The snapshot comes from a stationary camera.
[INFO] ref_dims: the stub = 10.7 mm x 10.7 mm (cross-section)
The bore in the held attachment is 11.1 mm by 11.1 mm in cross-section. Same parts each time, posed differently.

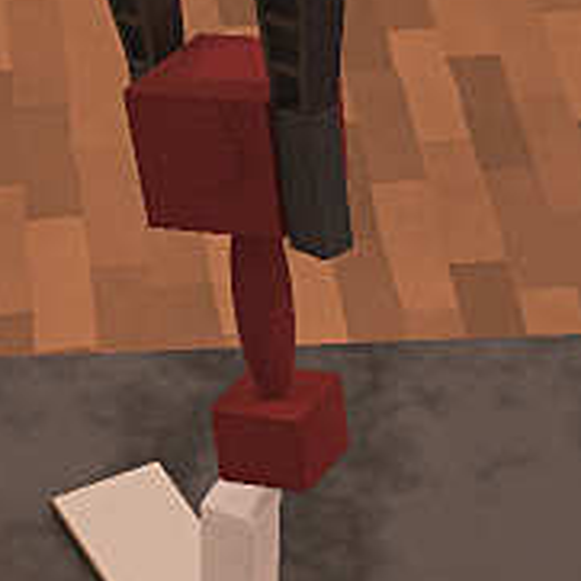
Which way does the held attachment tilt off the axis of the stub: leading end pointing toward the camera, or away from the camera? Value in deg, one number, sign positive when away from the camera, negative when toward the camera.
-16

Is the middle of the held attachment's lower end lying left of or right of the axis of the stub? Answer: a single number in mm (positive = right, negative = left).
8

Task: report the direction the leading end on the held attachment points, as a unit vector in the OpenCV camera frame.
[0.11, 0.92, 0.38]

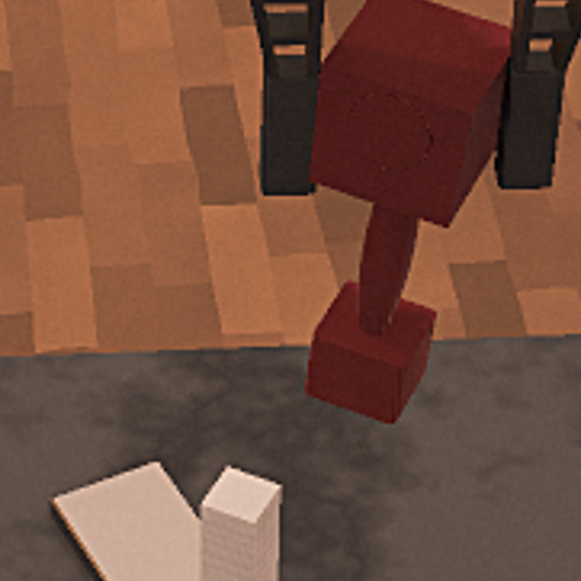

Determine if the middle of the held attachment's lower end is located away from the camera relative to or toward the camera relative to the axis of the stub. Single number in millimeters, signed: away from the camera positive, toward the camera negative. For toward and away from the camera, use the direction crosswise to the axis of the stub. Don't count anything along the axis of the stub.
23

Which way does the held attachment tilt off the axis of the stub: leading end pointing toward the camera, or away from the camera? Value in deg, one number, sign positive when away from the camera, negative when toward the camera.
-1

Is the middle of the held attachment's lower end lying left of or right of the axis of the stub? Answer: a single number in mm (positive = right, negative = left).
22

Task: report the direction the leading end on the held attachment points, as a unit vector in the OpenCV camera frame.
[-0.13, 0.79, 0.60]

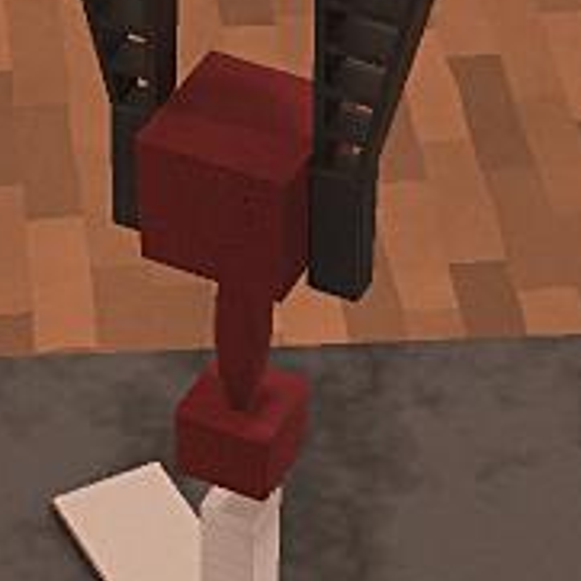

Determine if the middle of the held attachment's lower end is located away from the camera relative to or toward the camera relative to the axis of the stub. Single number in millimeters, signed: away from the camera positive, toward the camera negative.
0

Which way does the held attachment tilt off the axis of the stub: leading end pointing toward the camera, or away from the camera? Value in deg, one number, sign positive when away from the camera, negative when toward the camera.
0

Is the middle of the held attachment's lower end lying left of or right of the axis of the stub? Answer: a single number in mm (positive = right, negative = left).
0

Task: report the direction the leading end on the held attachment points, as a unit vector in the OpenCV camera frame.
[-0.04, 0.79, 0.62]

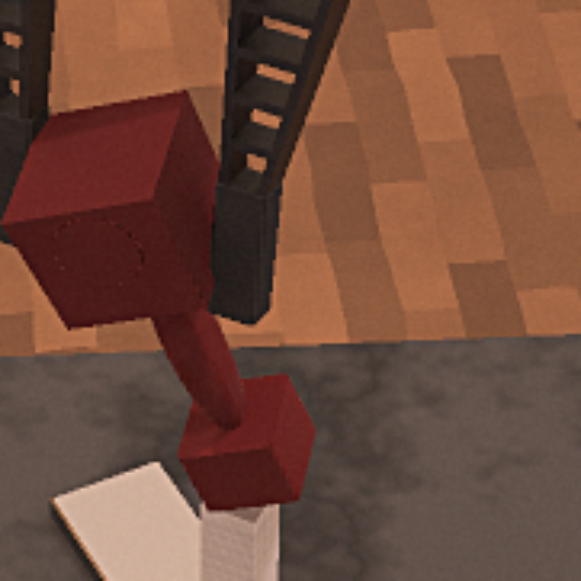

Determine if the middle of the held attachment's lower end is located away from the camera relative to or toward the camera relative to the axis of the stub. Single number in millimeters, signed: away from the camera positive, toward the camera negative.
0

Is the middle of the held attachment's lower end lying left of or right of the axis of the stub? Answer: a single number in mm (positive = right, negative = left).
4

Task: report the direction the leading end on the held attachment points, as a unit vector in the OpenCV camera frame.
[0.34, 0.74, 0.58]

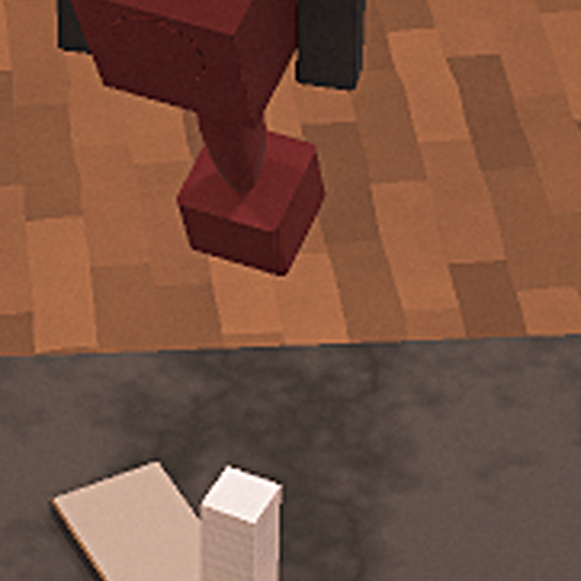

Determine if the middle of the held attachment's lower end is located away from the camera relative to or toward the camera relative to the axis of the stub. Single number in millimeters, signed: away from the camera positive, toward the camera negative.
4

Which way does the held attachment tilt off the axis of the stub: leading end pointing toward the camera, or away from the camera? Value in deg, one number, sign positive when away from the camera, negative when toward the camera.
18

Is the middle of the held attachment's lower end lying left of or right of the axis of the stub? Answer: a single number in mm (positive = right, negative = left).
2

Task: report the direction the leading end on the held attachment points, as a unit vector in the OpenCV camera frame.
[0.10, 0.56, 0.82]

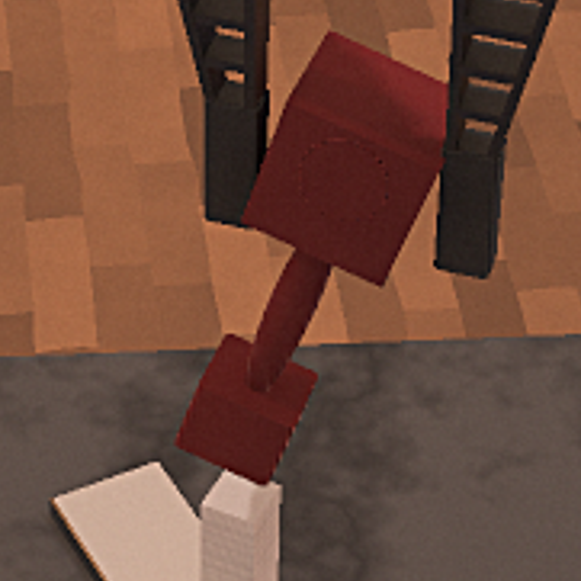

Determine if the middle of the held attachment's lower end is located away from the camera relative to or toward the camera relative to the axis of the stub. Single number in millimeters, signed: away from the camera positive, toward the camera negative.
0

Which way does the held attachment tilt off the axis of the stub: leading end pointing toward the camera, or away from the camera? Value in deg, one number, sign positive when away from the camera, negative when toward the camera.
-4

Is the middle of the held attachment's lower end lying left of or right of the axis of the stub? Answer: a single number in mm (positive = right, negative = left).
-2

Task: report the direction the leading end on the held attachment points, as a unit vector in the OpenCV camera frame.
[-0.35, 0.78, 0.52]

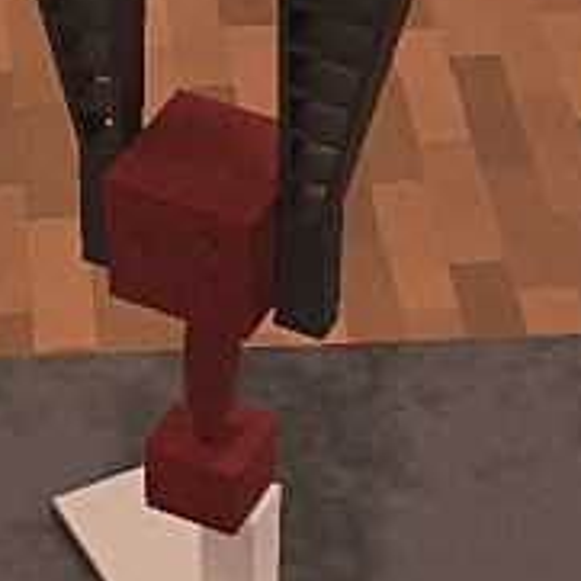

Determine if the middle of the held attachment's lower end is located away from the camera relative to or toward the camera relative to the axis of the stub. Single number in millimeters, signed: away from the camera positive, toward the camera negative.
-1

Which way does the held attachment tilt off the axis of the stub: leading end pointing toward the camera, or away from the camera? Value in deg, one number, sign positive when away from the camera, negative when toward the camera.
0

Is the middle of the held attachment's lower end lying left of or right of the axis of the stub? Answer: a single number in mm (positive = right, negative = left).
-5

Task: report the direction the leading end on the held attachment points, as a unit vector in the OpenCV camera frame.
[-0.04, 0.79, 0.62]

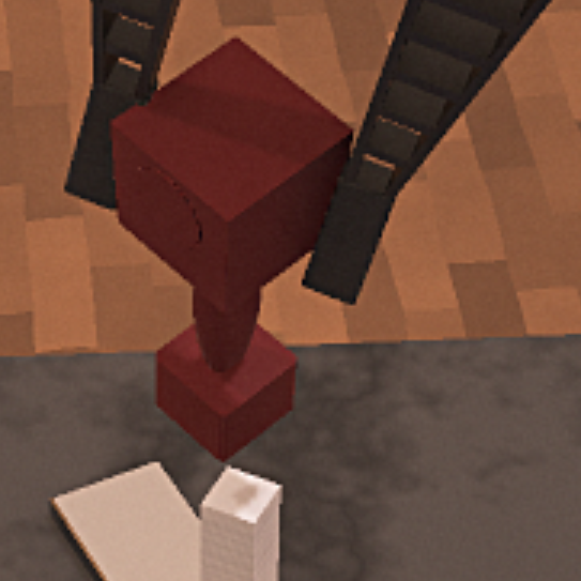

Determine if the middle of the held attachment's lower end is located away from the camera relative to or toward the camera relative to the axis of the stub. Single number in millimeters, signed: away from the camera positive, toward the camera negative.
4

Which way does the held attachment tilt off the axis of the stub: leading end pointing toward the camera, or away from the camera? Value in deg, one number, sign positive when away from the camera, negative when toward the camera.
12

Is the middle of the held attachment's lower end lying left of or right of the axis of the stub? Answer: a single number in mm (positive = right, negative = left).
-3

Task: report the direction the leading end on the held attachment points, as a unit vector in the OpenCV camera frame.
[-0.05, 0.64, 0.77]
